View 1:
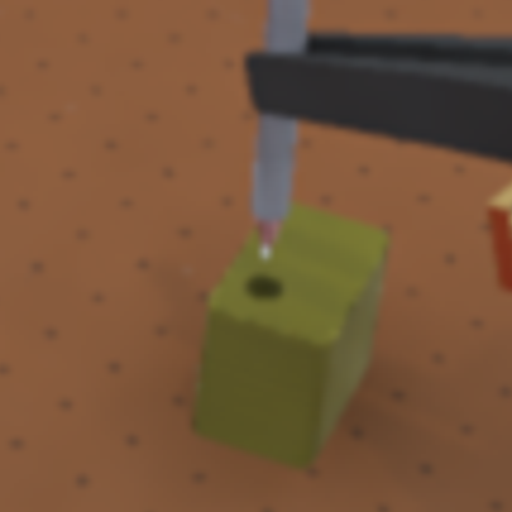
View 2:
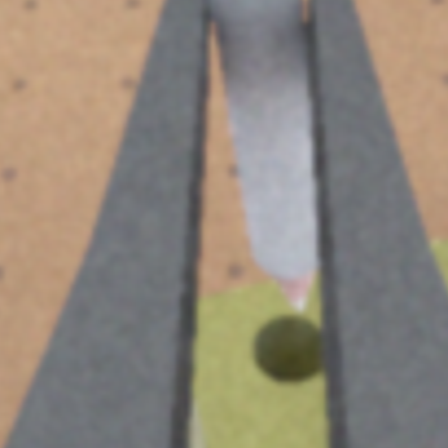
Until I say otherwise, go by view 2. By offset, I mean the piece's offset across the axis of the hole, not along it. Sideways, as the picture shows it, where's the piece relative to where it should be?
Too far right

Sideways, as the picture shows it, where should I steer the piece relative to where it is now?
Further left

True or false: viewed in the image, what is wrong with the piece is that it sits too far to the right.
True

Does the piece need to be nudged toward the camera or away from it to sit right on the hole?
Toward it

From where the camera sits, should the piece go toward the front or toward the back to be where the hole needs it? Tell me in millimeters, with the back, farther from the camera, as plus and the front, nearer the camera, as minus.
-1.3 mm

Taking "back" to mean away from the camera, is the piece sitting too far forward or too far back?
too far back

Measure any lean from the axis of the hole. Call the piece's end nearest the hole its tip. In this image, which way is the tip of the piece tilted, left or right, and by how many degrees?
Right, 5 degrees

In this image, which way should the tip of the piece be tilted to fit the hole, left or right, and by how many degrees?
Left, 5 degrees
